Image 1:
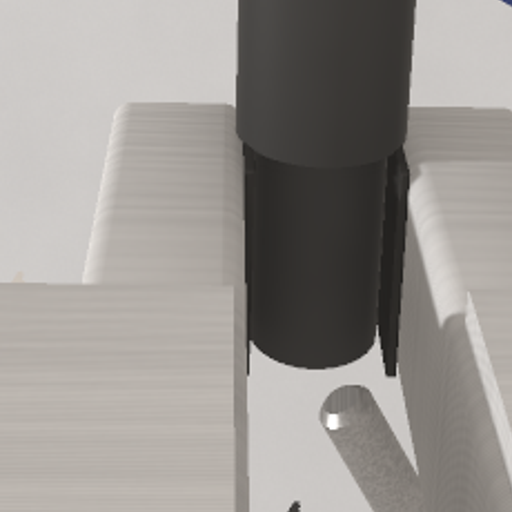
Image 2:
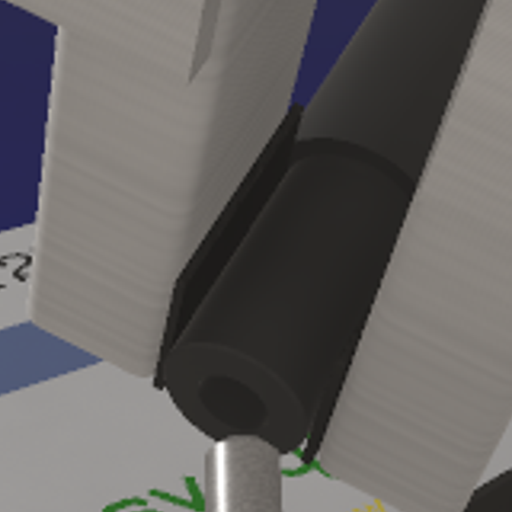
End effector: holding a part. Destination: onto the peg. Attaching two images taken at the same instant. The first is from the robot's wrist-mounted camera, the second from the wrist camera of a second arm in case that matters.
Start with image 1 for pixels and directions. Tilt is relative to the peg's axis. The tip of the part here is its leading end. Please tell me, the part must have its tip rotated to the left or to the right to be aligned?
To the right.

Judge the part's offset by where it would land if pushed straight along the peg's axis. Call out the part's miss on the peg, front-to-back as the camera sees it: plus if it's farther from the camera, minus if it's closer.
+3.3 mm

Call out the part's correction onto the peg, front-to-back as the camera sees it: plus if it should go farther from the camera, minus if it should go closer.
-3.3 mm
